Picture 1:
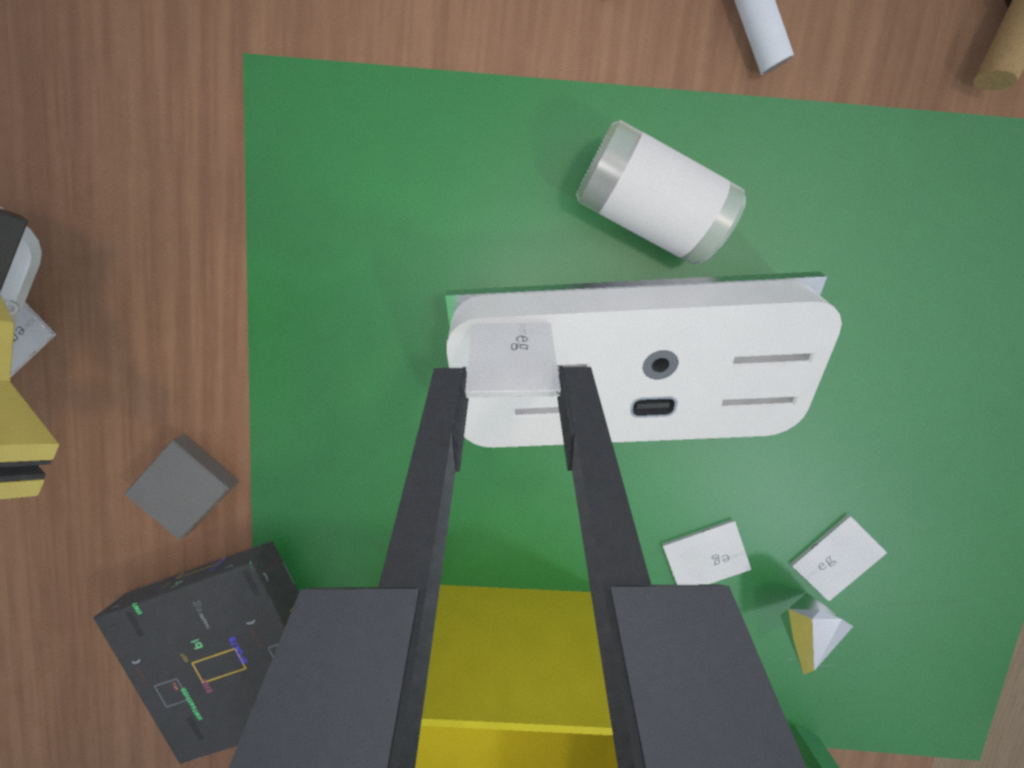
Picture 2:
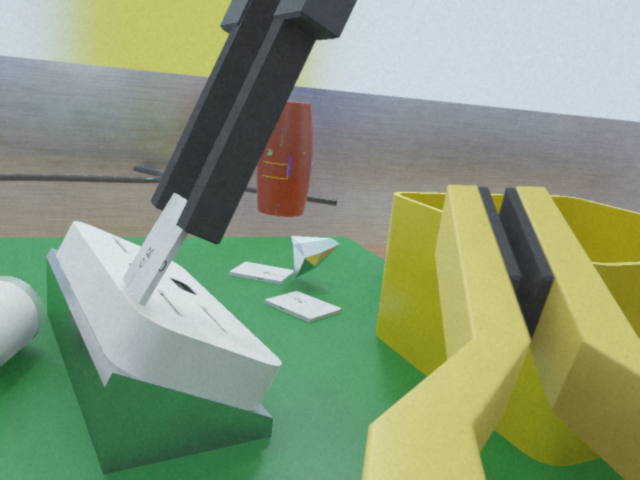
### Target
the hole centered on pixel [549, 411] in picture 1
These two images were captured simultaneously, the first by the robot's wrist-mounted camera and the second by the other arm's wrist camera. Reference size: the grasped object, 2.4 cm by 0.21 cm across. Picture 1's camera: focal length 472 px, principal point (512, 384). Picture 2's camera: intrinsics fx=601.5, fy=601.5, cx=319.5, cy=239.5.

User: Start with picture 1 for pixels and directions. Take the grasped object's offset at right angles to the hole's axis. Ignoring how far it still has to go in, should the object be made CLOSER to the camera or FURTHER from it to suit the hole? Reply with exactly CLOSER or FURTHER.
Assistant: FURTHER
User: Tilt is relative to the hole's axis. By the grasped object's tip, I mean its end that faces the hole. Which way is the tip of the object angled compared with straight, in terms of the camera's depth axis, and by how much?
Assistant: Toward the camera, 4°
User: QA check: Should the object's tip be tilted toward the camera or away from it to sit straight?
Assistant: The tip should be tilted 4° away from the camera.
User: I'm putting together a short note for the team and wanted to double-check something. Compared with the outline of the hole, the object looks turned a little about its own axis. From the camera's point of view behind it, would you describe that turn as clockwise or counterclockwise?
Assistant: Clockwise
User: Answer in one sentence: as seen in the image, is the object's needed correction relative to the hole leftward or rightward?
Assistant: Its needed correction is rightward.
